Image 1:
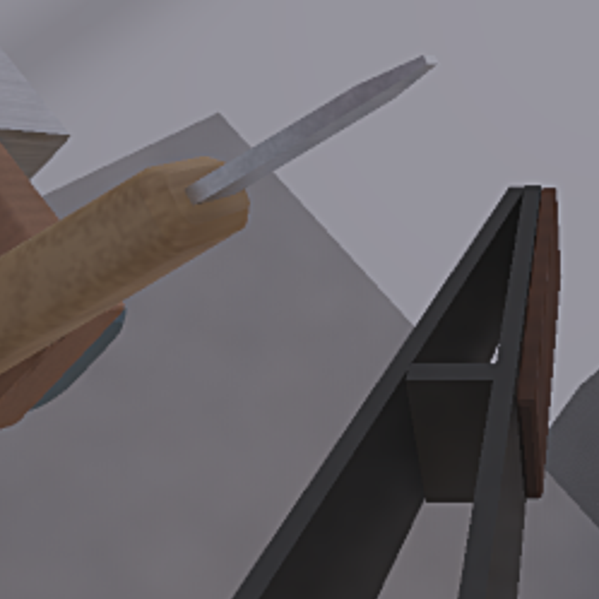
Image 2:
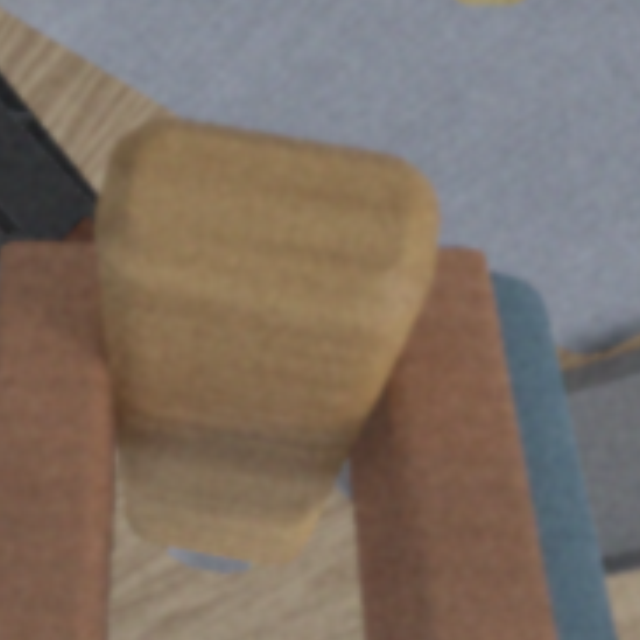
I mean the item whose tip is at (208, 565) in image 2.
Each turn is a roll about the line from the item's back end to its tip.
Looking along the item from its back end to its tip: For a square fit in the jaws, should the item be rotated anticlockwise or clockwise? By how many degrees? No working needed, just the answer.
Anticlockwise, 10 deg
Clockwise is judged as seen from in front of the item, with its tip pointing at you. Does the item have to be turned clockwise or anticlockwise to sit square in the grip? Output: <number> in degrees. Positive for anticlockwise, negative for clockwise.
-10
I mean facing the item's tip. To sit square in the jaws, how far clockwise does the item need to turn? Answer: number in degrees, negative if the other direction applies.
10
